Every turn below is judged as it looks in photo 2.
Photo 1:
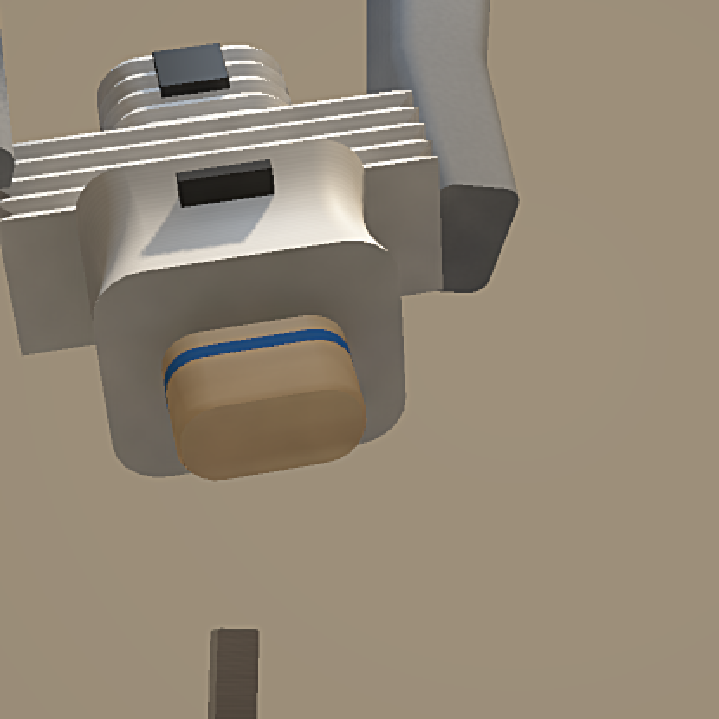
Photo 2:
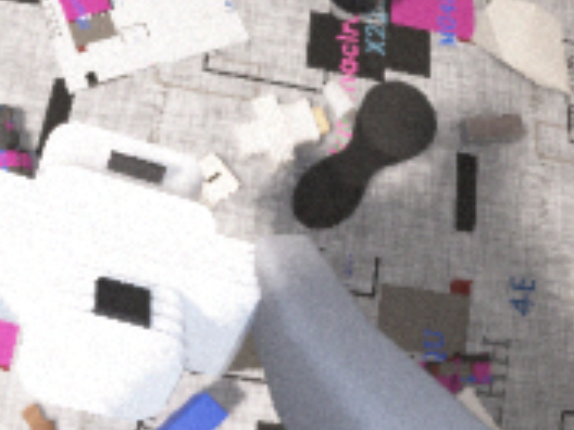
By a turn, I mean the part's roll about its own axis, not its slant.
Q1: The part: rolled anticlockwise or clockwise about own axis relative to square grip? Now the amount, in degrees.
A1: 16° clockwise
